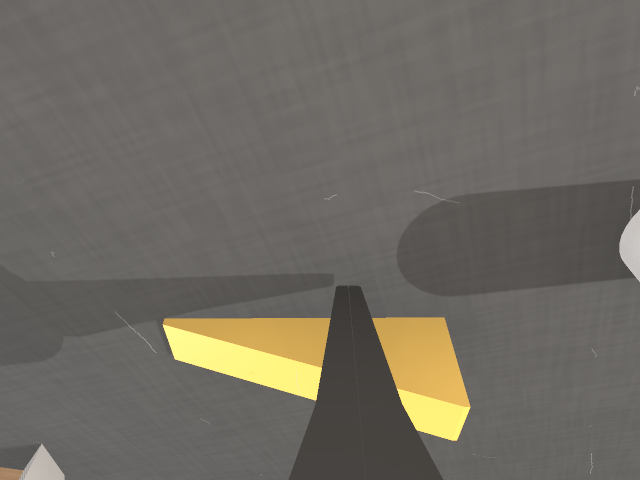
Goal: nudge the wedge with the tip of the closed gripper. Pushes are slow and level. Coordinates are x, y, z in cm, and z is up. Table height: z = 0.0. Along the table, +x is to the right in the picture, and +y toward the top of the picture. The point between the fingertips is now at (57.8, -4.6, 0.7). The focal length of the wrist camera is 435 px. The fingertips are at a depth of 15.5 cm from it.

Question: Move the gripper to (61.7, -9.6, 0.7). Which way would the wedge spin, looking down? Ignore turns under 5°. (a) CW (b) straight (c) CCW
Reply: a

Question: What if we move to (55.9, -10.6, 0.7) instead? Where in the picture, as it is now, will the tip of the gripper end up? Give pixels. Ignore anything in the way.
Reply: (297, 386)
